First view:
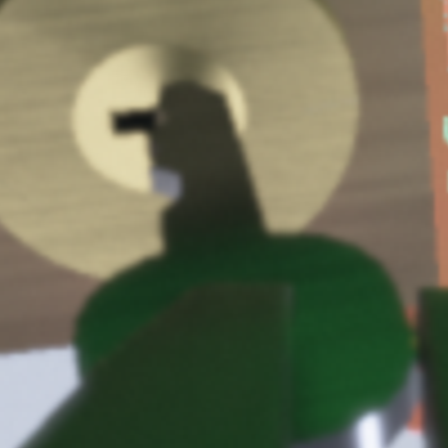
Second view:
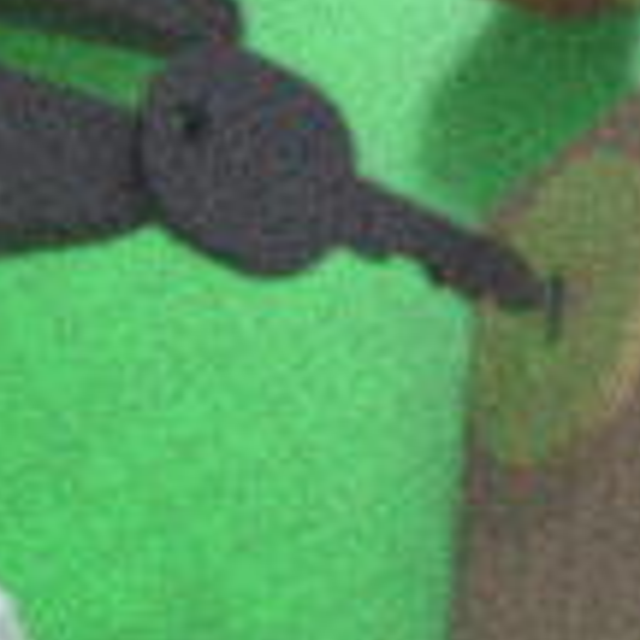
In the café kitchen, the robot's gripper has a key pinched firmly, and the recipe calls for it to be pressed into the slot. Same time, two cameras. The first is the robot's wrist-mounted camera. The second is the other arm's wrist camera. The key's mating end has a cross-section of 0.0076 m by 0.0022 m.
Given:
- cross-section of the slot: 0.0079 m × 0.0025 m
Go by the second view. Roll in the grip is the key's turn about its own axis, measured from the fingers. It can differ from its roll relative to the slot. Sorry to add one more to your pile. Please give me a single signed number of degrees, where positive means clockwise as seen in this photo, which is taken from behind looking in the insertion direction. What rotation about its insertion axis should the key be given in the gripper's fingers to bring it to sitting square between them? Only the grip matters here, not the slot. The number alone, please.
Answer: 5.7
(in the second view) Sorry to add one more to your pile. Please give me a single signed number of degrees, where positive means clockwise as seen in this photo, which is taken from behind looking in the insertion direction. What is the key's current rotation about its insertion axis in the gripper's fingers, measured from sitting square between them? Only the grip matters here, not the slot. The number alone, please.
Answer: -5.7
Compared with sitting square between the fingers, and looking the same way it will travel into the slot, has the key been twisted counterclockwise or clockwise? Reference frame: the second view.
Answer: counterclockwise
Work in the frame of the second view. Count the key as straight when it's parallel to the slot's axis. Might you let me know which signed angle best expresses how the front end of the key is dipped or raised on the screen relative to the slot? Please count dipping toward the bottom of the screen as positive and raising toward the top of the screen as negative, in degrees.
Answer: +6.1°
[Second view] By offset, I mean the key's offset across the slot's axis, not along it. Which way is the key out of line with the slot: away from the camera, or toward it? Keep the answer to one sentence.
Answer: It is out of line away from the camera.
